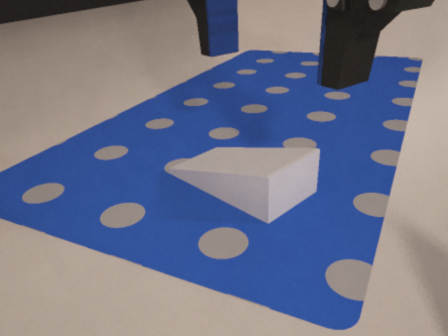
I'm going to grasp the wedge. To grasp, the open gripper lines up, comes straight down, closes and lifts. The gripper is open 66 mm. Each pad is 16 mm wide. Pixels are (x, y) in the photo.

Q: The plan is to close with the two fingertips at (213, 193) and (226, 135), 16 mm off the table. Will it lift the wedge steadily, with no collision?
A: No.
